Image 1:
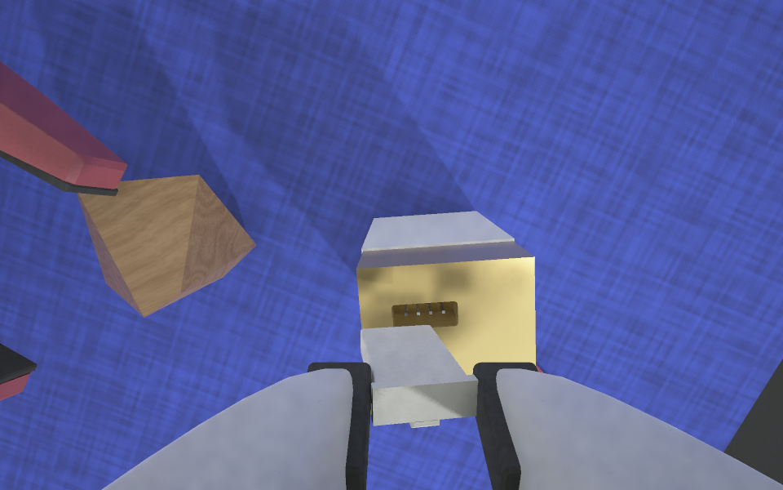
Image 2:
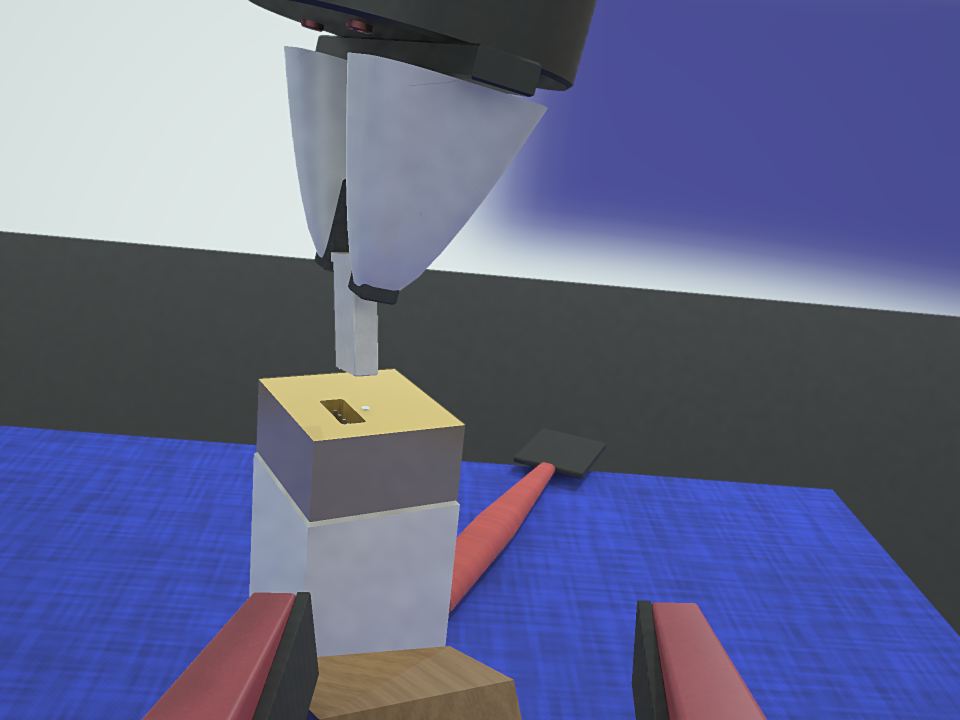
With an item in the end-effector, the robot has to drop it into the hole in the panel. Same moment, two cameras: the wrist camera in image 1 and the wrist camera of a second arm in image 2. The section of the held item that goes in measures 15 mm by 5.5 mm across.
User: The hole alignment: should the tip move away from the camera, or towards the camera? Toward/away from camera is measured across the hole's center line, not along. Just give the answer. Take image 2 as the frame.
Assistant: away
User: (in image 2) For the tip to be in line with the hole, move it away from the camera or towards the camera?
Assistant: away
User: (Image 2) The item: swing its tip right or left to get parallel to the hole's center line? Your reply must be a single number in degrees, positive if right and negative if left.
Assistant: -5
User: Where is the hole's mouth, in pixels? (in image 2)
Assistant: (342, 411)
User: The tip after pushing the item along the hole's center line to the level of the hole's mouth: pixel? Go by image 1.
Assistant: (396, 317)
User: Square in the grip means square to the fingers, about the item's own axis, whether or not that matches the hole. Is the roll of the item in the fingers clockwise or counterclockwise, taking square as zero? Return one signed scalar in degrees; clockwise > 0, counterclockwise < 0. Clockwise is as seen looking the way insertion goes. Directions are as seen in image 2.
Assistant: 0
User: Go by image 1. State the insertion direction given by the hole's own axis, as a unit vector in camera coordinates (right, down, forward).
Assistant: [0.02, -0.20, 0.98]
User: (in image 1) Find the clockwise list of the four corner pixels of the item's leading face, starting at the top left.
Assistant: (360, 328), (430, 324), (430, 348), (360, 353)
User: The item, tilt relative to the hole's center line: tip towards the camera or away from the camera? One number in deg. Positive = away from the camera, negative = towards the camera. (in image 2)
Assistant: -10
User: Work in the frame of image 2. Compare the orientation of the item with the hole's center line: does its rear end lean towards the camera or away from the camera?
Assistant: away
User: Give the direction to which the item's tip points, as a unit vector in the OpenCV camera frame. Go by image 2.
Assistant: [0.00, 0.99, 0.15]
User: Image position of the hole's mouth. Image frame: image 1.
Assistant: (425, 315)
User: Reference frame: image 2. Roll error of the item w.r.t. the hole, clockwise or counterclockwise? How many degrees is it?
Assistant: 4 degrees clockwise
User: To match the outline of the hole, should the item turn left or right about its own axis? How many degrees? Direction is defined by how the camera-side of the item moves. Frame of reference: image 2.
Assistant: 4 degrees right
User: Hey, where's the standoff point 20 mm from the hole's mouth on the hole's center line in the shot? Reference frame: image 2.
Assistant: (347, 330)
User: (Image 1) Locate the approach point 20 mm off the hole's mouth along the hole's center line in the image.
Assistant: (430, 351)
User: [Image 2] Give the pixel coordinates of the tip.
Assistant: (356, 371)
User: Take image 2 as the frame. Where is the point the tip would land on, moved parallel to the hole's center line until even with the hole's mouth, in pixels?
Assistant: (353, 421)
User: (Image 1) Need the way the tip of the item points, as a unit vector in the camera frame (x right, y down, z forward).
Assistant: [-0.17, -0.17, 0.97]
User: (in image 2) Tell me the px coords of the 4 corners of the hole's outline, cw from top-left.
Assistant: (318, 400), (342, 398), (367, 422), (342, 424)
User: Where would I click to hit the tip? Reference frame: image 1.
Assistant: (395, 338)
